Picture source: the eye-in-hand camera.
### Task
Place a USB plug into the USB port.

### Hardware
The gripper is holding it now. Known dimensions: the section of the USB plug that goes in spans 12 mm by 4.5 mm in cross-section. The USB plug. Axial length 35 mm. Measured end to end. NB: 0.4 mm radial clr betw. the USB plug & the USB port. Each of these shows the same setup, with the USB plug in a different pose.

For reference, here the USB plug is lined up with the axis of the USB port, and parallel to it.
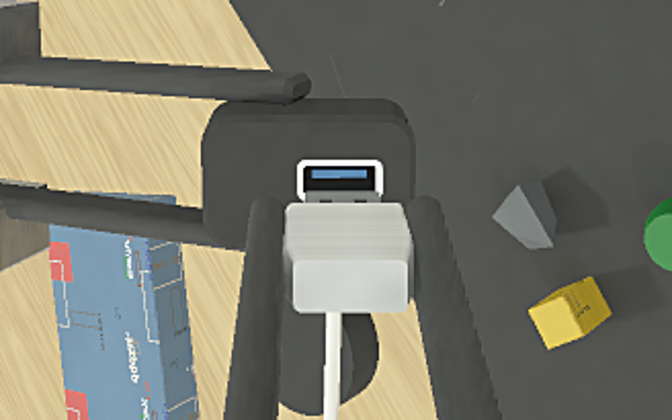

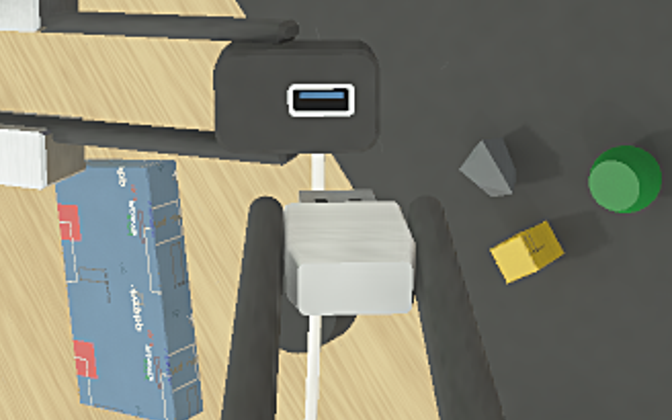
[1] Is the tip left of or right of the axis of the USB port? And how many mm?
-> 0.9 mm right

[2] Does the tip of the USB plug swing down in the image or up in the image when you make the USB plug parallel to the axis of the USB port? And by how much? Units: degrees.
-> 0.7° down

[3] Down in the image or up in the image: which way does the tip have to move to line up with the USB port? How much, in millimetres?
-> 3.3 mm up
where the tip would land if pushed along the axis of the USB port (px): (325, 114)

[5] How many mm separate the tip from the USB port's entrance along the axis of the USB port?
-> Hard to tell from nearly end-on: probably 61 to 85 mm. A side view would settle it.

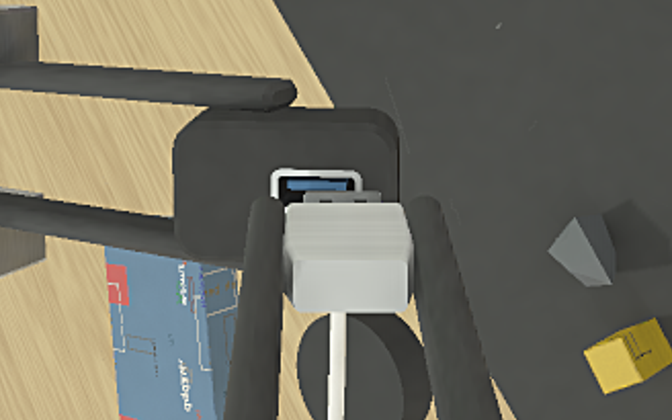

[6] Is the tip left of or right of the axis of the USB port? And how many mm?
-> 4.6 mm right

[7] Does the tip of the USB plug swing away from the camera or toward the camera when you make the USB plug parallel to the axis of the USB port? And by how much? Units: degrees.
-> 0.2° away
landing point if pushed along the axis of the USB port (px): (343, 199)
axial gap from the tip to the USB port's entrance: 3.2 mm

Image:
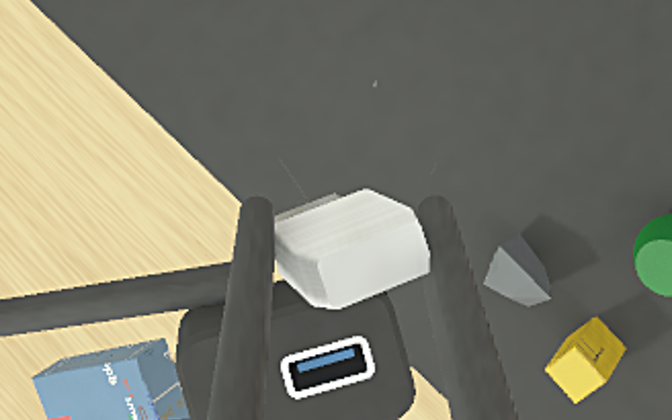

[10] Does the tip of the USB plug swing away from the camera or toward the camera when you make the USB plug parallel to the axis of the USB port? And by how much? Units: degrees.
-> 1.1° toward

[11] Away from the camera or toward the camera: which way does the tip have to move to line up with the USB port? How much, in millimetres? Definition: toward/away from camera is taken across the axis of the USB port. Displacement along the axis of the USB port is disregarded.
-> 25.9 mm away
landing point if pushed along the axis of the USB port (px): (303, 214)
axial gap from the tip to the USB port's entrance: 3.3 mm
